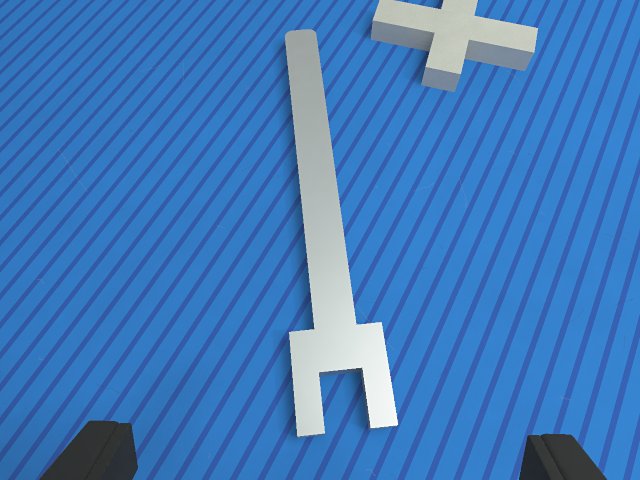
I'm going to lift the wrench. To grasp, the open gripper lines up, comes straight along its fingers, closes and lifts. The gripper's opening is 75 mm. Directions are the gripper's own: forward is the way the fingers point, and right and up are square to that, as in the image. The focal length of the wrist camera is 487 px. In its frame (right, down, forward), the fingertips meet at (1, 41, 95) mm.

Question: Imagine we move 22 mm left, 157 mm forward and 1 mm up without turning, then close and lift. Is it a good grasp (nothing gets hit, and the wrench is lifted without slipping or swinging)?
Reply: Yes.

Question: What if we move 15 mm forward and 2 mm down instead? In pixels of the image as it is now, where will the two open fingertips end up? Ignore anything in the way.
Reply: (161, 403) and (496, 412)
